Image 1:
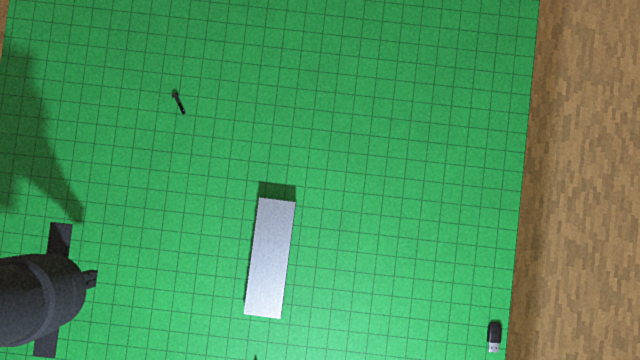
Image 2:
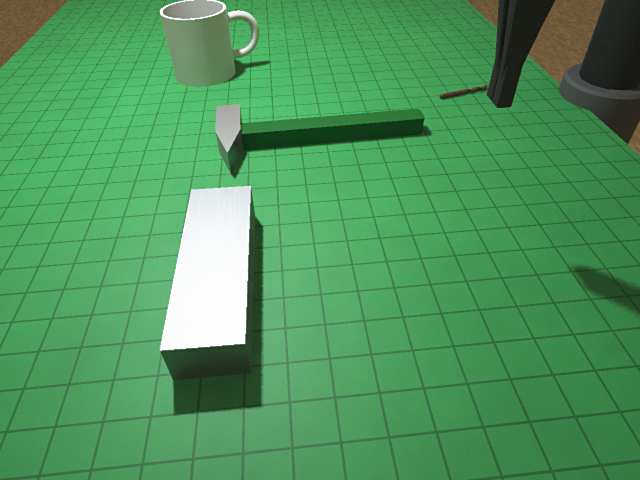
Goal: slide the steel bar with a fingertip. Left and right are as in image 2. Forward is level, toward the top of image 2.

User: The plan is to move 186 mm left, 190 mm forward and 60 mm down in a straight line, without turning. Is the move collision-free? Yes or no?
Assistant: Yes
